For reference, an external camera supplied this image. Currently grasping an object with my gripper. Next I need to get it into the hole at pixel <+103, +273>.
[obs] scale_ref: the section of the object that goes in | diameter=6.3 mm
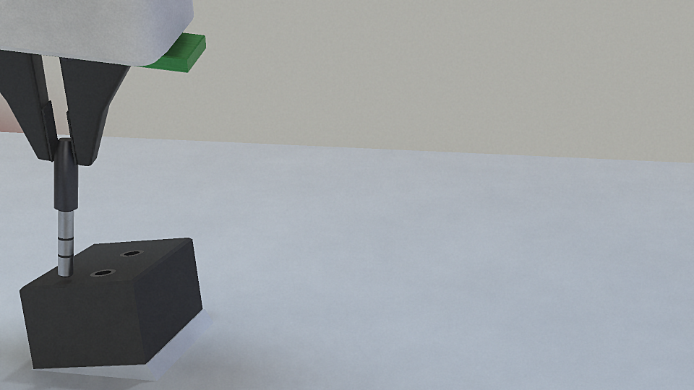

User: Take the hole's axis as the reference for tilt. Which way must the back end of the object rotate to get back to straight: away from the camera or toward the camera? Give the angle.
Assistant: Away from the camera, 9°
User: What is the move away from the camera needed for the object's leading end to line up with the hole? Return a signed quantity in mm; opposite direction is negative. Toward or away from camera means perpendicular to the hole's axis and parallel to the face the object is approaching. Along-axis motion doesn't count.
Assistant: 2.6
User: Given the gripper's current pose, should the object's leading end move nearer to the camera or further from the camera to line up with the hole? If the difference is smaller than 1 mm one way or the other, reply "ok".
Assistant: further
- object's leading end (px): (65, 275)
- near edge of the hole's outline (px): (103, 274)
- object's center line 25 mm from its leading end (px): (65, 218)
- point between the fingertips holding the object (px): (67, 159)
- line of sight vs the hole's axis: 77°
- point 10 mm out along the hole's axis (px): (99, 250)
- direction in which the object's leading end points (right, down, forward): [-0.08, 0.95, 0.29]
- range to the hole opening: 46.4 cm
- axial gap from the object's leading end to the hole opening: 2.3 mm
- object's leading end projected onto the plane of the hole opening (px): (66, 280)
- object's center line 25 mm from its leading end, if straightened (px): (55, 217)
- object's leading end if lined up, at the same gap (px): (102, 267)
